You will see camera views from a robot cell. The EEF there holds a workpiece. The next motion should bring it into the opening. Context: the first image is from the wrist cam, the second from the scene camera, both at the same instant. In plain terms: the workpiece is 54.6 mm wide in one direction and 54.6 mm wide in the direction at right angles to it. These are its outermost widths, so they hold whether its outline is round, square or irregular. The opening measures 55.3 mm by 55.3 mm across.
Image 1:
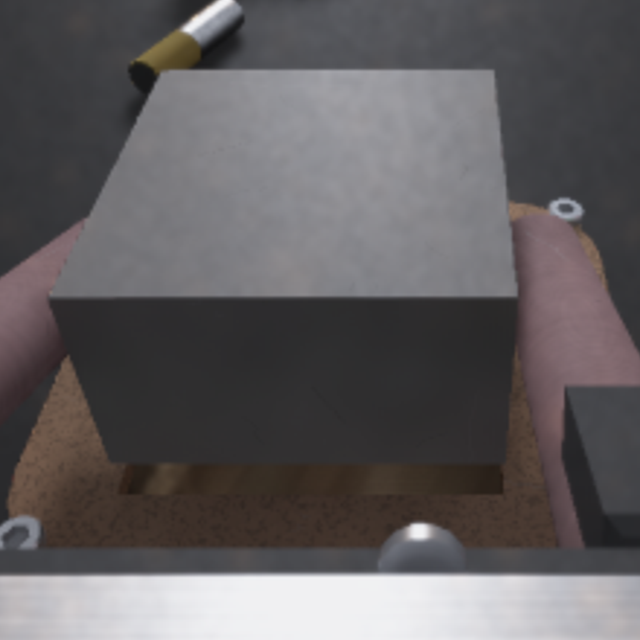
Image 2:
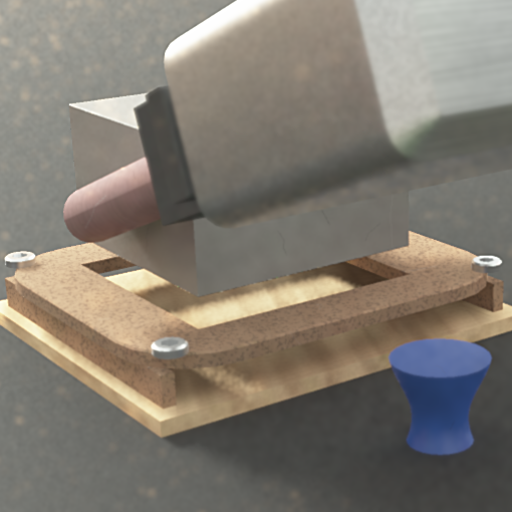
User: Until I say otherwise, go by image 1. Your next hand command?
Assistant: It's lined up and straight, so guide it straight in.
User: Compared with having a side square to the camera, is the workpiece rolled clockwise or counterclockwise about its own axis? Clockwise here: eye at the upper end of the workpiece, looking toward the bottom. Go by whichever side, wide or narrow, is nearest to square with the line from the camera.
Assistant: clockwise
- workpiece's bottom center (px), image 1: [327, 324]
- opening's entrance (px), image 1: [328, 352]
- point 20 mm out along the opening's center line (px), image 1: [318, 262]
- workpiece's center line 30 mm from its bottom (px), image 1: [310, 172]
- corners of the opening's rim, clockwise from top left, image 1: [198, 247], [486, 246], [504, 494], [116, 495]
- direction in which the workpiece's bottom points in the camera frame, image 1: [0.00, 0.78, 0.63]
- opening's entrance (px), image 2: [242, 269]
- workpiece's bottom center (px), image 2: [242, 241]
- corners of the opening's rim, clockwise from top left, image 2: [80, 264], [277, 222], [410, 274], [198, 329]
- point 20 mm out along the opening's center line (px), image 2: [238, 185]
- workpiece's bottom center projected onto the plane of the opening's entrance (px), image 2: [243, 269]
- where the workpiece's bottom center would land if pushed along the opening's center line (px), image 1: [330, 352]
